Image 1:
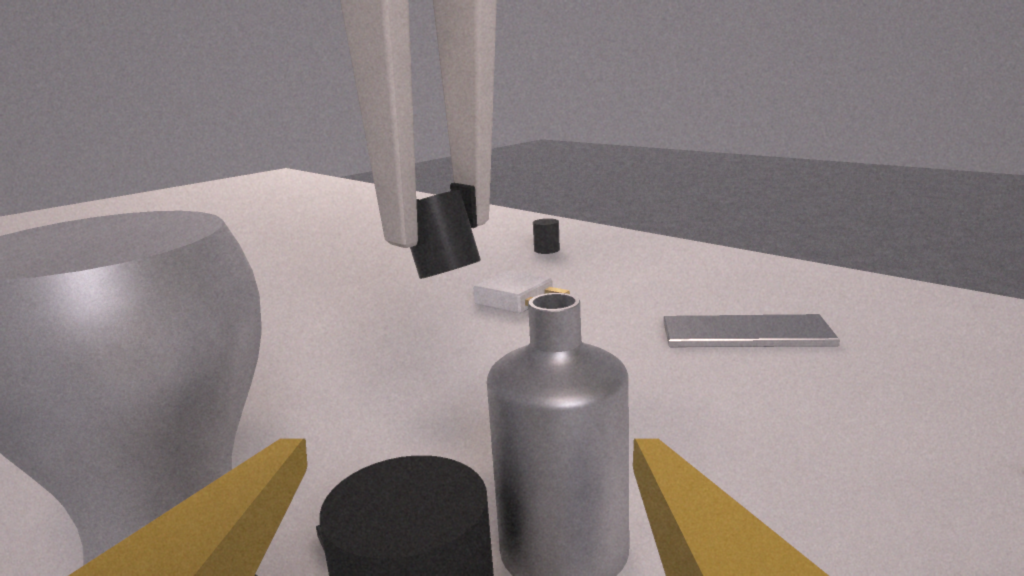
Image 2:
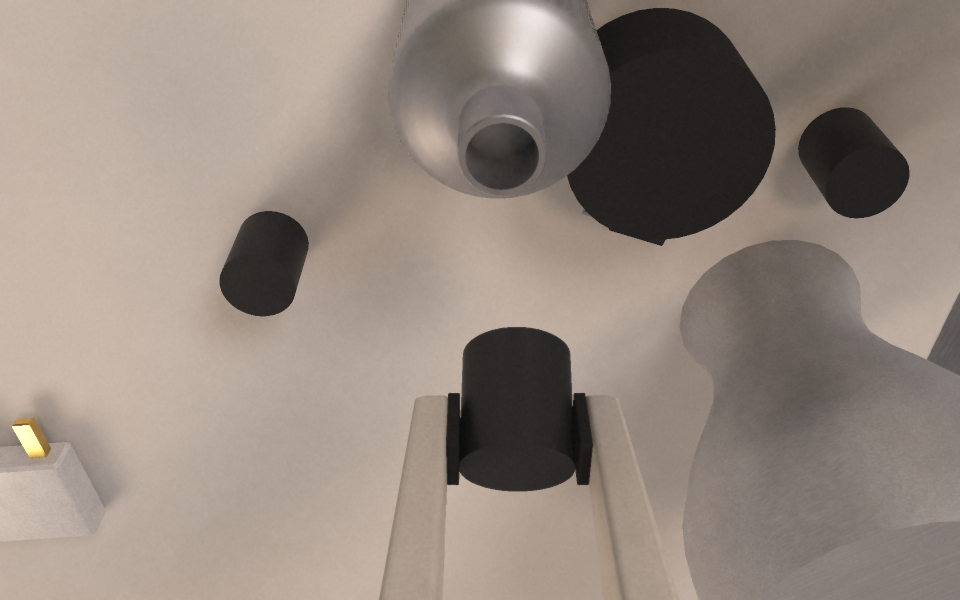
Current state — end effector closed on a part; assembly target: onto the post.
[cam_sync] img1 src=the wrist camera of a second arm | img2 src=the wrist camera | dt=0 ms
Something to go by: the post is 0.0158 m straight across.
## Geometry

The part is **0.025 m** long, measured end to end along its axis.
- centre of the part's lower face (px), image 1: (450, 269)
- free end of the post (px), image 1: (553, 301)
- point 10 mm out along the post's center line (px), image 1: (552, 269)
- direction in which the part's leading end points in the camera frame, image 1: [0.29, 0.96, 0.08]
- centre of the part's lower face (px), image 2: (516, 354)
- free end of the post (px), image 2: (502, 157)
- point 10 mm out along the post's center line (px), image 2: (503, 184)
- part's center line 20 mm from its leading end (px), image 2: (516, 446)
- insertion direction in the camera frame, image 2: [0.00, -0.59, 0.81]
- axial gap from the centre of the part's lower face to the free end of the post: 0.36 cm
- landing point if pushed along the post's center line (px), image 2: (515, 343)
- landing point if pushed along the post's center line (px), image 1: (451, 280)
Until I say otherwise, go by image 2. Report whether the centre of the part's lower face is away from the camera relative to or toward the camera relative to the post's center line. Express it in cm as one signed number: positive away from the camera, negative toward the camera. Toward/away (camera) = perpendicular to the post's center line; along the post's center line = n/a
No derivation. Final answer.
+4.21
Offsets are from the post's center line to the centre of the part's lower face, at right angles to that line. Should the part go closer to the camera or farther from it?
Closer
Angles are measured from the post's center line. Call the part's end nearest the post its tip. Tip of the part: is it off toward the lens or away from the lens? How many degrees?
Toward the lens, 19°
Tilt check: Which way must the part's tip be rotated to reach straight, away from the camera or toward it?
The tip must be rotated 19° away from the camera.
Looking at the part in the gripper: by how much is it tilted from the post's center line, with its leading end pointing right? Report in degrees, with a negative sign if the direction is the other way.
+2
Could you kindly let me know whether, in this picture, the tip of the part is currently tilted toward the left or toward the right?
The tip is tilted toward the right.
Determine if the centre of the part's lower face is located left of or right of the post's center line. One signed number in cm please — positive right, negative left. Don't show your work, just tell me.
+0.08
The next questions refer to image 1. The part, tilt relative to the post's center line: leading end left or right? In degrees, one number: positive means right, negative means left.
+13
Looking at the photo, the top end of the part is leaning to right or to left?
left
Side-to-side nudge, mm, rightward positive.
32.2 mm
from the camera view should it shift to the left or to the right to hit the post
to the right
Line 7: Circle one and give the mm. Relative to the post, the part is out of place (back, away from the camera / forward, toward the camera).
Back, away from the camera, 27.2 mm
